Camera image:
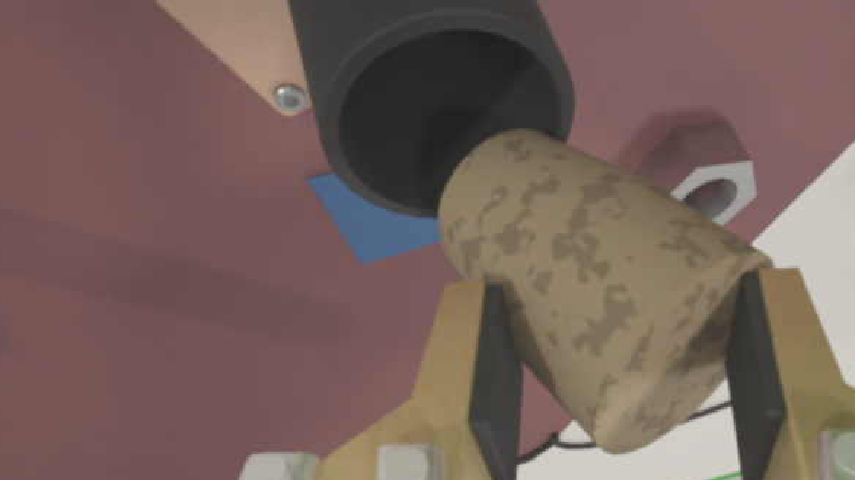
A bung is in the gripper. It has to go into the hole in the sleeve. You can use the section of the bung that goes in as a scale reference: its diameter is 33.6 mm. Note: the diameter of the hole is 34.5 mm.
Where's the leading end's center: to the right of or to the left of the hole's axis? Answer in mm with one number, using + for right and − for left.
3.7

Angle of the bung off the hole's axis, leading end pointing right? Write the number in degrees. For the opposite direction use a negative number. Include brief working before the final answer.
Leading end at [504, 204]
30 mm back along its center line: [621, 303]
If it were straight, that would be at [558, 351]
The difference has a component of 74.3 px right
At about 6.52 px/mm, that's 74.3 / 6.52 = 11.4 mm
Its back end leans asin(11.4 / 30) = 22° that way, so its leading end points left
So: -22

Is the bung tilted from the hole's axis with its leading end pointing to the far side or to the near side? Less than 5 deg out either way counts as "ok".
Far side

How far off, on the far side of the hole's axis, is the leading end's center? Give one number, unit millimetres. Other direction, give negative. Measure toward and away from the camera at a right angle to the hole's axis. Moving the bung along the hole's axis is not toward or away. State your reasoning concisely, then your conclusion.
Leading end at [504, 204], hole at [455, 132]
Gap along the axis ≈ 5.4 mm
Pushed straight in, it lands at [496, 180]
Its miss has a component of 58.6 px to the far side
Scale that way ≈ 4.5 px/mm
Offset = 58.6 / 4.5 = 13.0 mm
So: 13.0

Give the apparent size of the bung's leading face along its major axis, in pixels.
156 px

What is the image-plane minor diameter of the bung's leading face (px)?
109 px

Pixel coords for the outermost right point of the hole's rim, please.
[559, 98]

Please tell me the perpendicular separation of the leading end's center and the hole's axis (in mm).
13.5 mm
